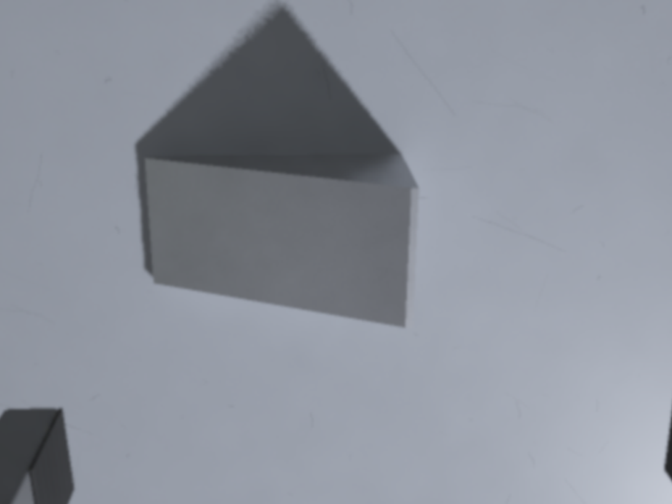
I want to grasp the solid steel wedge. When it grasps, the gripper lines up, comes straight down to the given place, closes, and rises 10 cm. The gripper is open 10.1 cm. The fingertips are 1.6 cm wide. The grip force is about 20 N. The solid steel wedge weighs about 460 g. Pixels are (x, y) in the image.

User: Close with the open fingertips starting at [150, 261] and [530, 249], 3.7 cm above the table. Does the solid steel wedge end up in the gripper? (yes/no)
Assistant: no
